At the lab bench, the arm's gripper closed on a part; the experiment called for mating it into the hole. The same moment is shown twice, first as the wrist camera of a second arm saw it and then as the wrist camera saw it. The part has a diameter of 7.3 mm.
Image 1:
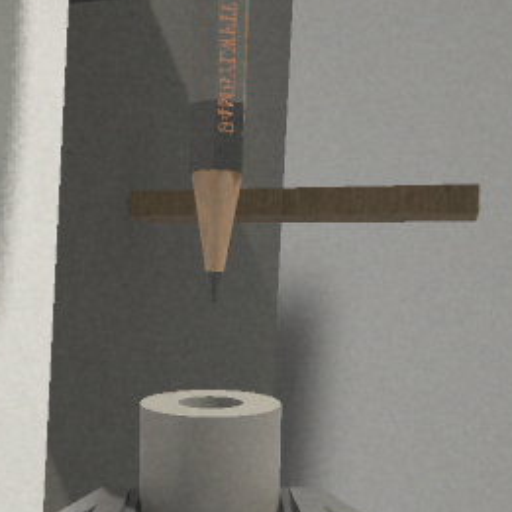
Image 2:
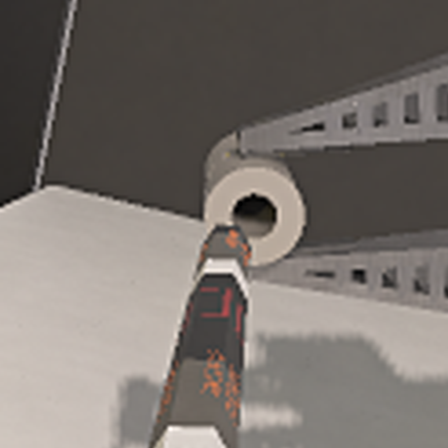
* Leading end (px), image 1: (213, 303)
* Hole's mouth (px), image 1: (210, 402)
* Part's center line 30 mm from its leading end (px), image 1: (219, 55)
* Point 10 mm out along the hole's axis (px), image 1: (211, 319)
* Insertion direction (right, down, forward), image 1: [-0.01, 0.99, 0.14]
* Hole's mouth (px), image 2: (254, 216)
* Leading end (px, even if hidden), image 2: (229, 228)
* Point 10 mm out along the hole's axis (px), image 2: (256, 226)
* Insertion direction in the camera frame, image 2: [0.01, -0.19, 0.98]
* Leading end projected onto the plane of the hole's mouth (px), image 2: (228, 216)
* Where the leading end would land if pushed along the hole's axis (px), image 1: (213, 395)
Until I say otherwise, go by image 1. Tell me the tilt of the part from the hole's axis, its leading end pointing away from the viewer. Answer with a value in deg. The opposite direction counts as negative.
-2.4
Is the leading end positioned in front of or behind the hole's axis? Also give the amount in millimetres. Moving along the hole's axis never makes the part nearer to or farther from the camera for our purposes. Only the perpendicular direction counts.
Behind, 4 mm
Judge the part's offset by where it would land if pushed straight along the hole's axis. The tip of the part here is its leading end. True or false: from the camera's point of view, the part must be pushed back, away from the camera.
False
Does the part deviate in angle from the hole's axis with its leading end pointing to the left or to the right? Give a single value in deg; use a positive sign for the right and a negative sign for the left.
-1.0
